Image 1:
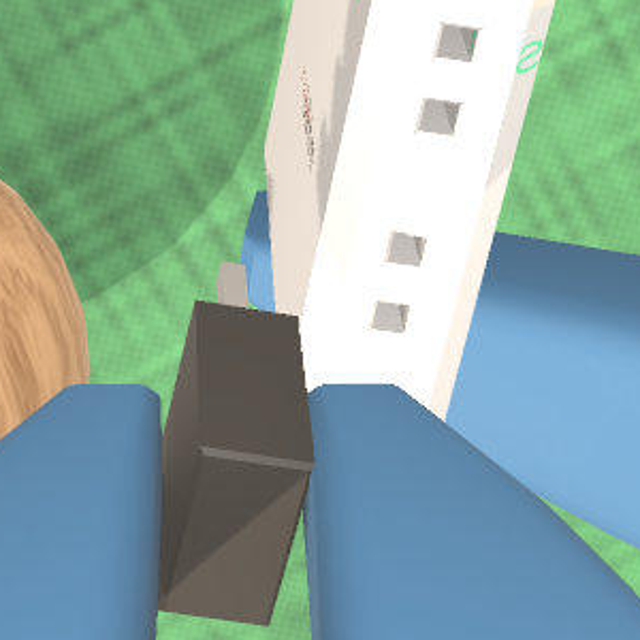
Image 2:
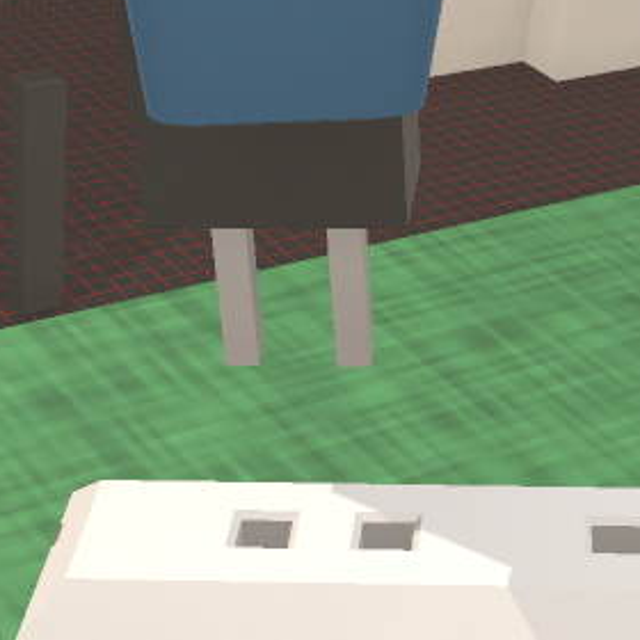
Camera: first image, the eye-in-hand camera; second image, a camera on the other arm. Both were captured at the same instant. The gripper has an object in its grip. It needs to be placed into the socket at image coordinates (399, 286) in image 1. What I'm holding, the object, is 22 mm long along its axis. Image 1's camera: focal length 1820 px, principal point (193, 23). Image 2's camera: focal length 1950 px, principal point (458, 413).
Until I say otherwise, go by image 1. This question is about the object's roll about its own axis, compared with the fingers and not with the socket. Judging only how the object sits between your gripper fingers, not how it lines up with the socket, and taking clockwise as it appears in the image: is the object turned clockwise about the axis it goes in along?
Yes

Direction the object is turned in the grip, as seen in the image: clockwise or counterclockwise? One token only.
clockwise

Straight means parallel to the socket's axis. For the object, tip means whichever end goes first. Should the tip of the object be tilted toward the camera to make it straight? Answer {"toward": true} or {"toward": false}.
{"toward": false}

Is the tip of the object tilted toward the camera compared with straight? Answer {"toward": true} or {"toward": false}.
{"toward": true}

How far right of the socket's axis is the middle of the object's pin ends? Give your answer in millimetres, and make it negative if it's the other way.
-11.3

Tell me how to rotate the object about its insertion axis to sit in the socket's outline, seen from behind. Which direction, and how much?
Counterclockwise, 2.1 degrees

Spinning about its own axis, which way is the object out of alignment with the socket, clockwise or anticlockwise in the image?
It's out clockwise.
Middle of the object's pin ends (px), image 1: (222, 306)
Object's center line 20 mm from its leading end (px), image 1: (234, 520)
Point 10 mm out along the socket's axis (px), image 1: (416, 377)
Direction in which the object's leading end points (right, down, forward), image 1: [-0.02, -0.43, 0.90]
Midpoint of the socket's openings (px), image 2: (324, 529)
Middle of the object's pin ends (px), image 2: (300, 357)
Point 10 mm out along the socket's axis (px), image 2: (314, 313)
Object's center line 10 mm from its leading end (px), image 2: (283, 156)
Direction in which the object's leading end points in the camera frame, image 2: [0.03, 0.85, 0.52]
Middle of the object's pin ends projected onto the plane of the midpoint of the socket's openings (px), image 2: (302, 395)
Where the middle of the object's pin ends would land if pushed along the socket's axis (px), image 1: (222, 290)

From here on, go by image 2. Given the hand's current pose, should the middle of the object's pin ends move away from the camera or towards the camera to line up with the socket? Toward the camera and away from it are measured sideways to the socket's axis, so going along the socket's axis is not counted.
Towards
